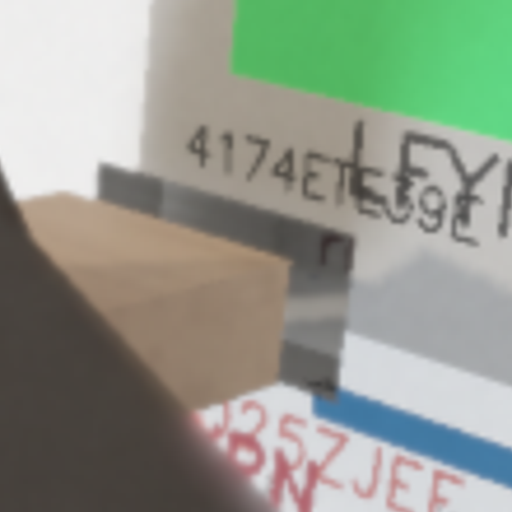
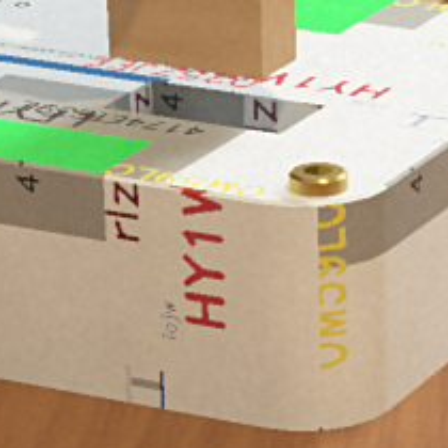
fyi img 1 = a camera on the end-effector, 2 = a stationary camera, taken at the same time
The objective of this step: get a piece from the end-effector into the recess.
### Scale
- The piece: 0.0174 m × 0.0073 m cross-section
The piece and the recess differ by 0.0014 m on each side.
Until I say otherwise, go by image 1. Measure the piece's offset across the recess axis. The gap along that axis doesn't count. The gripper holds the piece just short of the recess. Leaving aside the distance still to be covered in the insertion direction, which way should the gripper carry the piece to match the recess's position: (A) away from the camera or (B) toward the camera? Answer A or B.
A

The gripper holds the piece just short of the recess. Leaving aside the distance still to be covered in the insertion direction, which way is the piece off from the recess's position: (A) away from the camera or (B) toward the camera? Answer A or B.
B
